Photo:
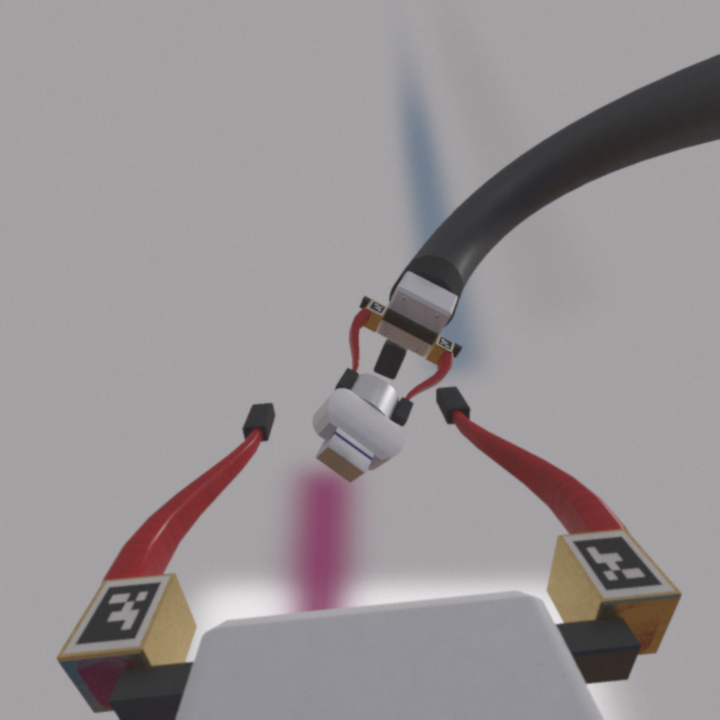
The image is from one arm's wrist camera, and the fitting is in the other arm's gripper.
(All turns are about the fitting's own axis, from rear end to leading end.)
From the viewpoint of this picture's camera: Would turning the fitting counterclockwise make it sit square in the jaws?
yes
